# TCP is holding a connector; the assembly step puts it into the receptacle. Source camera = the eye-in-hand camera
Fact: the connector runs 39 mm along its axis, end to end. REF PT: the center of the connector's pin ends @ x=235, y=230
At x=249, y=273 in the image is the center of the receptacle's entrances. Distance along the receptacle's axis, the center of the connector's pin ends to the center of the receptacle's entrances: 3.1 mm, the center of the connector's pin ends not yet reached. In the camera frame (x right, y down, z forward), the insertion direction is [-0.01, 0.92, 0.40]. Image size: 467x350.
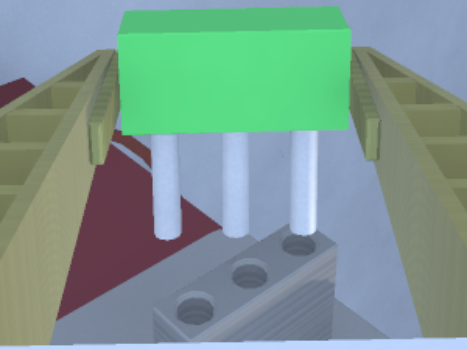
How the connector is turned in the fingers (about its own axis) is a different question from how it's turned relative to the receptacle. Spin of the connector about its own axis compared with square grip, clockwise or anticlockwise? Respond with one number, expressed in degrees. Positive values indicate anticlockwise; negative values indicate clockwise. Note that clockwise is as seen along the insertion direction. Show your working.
Across its leading end, its midline runs from x=155, y=233 to x=315, y=227
Square in the fingers, that would run from x=155, y=231 to x=315, y=229
So it's rolled about 2° anticlockwise
Answer: 2
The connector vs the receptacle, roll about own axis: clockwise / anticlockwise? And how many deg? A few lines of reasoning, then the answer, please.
Across its leading end, its midline runs from x=155, y=233 to x=315, y=227
Matched to the receptacle, that would run from x=172, y=261 to x=292, y=202
So it's rolled about 39° clockwise
Answer: Clockwise, 39°
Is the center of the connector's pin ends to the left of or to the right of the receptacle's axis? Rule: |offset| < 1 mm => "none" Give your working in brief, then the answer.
Leading end at x=235, y=230, receptacle at x=249, y=273
Gap along the axis ≈ 3.1 mm
Pushed straight in, it lands at x=235, y=244
Its miss has a component of 14.3 px to the left
Scale that way ≈ 5.71 px/mm
Offset = 14.3 / 5.71 = 2.5 mm
Answer: Left
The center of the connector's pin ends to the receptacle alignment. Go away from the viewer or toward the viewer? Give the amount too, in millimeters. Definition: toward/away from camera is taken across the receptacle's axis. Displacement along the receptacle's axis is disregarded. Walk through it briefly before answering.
Leading end at x=235, y=230, receptacle at x=249, y=273
Gap along the axis ≈ 3.1 mm
Pushed straight in, it lands at x=235, y=244
Its miss has a component of 28.4 px away from the viewer
Scale that way ≈ 3.94 px/mm
Offset = 28.4 / 3.94 = 7.2 mm
Answer: Toward, 7.2 mm
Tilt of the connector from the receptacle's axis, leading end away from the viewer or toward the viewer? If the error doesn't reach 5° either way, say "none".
Toward
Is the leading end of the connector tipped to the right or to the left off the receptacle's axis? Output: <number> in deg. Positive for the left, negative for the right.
-1
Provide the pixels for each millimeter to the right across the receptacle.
5.8
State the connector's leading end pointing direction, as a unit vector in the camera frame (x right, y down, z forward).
[0.01, 0.96, 0.27]
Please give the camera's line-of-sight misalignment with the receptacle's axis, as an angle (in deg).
48°
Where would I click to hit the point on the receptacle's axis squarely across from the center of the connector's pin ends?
x=250, y=258
